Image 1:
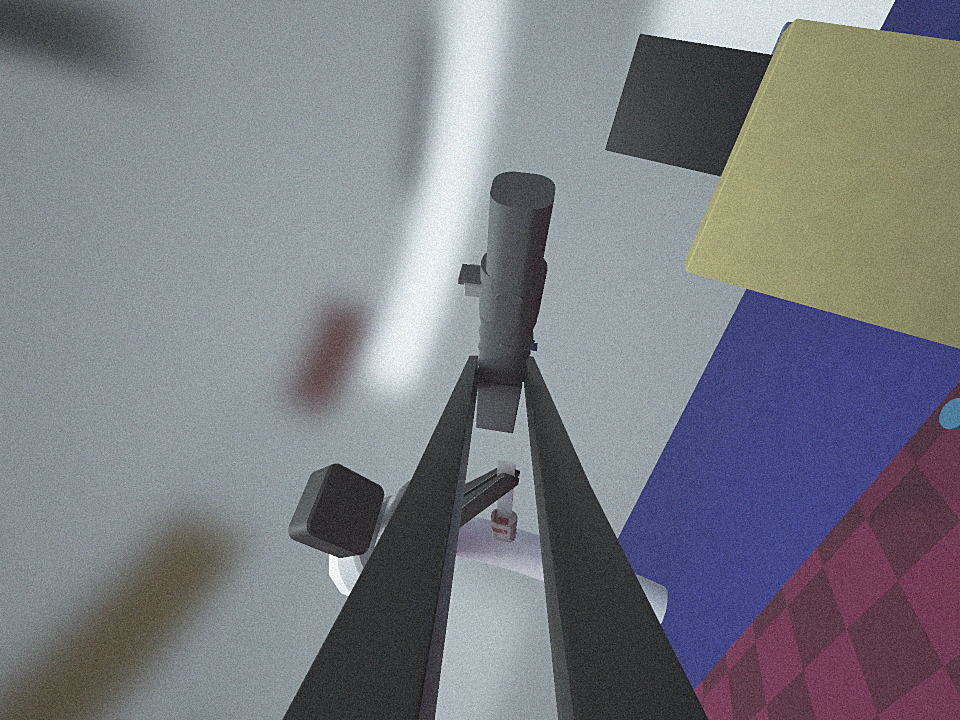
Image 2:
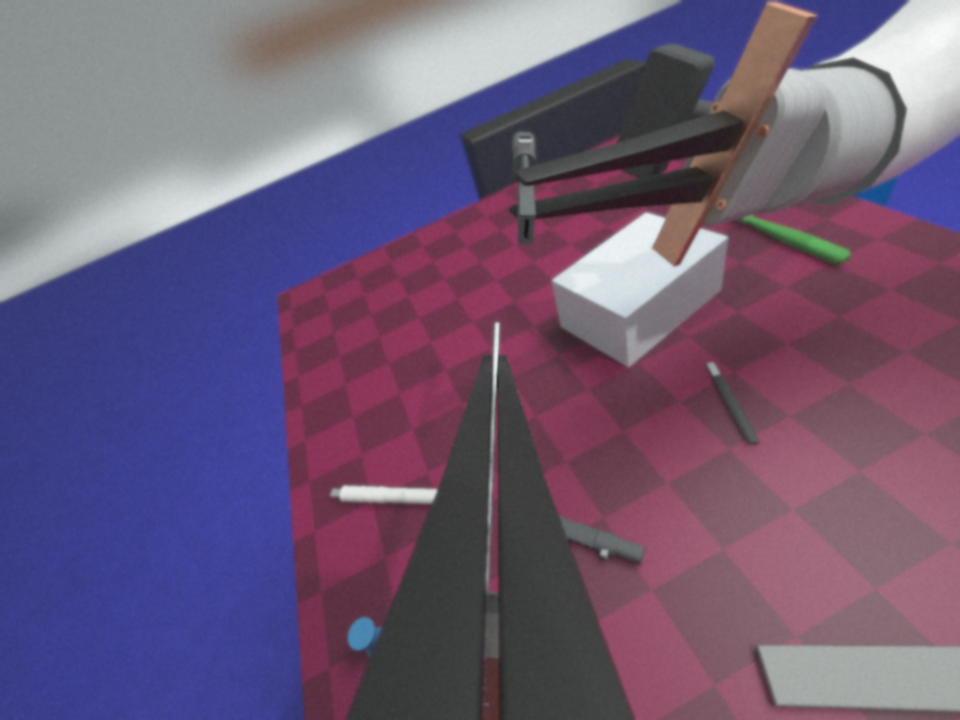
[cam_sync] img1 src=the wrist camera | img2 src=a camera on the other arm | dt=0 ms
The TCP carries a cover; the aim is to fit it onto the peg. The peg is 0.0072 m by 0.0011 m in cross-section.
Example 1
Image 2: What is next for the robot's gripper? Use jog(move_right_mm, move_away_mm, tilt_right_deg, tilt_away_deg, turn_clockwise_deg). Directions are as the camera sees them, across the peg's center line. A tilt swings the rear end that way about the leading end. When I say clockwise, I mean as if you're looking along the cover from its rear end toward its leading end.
jog(-8.5, 2.9, 0, -3, 1)
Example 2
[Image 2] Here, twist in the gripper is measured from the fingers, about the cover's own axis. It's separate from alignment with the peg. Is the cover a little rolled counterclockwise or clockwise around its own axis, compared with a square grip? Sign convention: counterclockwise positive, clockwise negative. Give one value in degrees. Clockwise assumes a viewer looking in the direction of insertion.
-7
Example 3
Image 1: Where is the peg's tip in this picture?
(506, 462)
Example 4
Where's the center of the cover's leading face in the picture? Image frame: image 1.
(495, 423)
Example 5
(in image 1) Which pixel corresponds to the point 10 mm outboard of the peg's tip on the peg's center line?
(507, 451)
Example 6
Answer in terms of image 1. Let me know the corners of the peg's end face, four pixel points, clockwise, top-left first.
(497, 459), (516, 462), (515, 465), (497, 462)
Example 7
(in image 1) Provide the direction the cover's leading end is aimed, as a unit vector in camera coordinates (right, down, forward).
[-0.03, 0.60, 0.80]
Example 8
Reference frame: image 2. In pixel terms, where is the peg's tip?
(496, 332)
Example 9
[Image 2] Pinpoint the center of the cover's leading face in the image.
(526, 229)
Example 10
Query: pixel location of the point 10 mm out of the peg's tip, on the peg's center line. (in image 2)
(498, 307)
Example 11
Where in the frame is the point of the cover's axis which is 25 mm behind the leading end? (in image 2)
(525, 196)
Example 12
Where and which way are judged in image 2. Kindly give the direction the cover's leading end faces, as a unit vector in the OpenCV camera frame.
[-0.05, 0.71, -0.70]
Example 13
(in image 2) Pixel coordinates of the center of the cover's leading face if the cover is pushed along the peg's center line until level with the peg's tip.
(528, 325)
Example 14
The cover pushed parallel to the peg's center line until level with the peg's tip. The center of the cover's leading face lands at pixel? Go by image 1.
(495, 481)
